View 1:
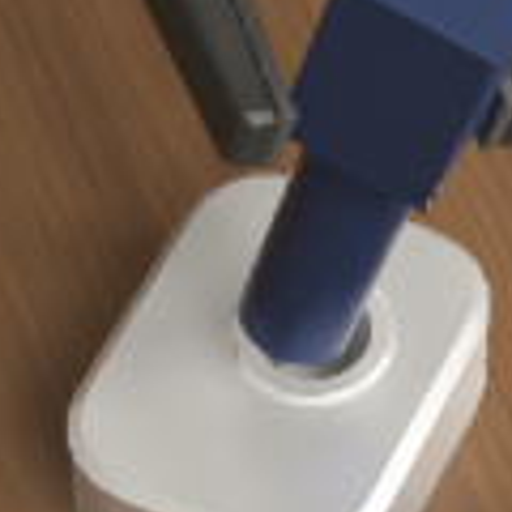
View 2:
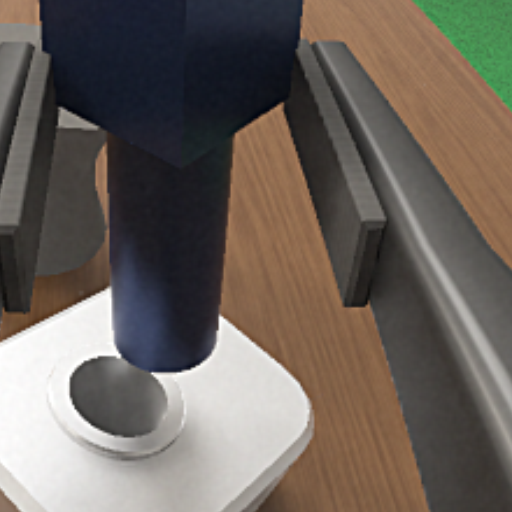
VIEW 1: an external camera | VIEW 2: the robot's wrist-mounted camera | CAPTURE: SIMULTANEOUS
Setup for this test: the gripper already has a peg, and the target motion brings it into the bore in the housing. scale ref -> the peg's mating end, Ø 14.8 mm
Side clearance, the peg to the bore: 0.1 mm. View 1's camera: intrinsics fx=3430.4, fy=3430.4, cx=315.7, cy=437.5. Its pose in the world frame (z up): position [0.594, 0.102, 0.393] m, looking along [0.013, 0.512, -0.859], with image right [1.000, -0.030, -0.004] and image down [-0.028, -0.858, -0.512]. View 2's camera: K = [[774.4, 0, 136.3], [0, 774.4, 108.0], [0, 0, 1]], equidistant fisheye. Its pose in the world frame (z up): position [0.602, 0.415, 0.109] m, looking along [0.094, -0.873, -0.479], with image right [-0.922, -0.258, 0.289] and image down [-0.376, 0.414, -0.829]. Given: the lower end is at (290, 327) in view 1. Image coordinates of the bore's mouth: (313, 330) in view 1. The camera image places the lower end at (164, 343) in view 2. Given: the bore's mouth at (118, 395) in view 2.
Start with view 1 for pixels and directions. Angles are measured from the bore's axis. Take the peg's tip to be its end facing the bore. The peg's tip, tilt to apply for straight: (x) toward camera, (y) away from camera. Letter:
y

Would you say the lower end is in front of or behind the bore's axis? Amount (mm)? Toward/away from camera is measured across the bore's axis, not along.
5 mm in front

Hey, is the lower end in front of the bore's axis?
Yes

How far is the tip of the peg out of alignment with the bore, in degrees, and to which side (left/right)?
16 degrees, left

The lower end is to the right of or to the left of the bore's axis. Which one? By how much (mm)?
3 mm left

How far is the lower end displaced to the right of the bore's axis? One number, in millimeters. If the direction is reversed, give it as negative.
-3

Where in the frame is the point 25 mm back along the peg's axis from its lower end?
(346, 202)

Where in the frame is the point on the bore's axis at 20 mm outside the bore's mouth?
(312, 242)

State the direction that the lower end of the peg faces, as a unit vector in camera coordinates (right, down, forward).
[-0.27, 0.57, 0.77]

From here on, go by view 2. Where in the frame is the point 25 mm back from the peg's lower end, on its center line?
(168, 205)

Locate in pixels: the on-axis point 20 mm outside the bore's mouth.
(161, 302)

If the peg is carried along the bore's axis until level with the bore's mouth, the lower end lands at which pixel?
(146, 380)

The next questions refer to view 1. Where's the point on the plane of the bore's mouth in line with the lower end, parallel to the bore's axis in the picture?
(290, 363)

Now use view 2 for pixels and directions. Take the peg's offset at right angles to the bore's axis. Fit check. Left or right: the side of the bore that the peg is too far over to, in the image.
Right

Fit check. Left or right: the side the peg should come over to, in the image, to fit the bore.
Left

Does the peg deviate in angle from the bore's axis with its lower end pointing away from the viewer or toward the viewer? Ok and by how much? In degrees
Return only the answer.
6 degrees away

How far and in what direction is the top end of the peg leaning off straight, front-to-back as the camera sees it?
6° toward the camera
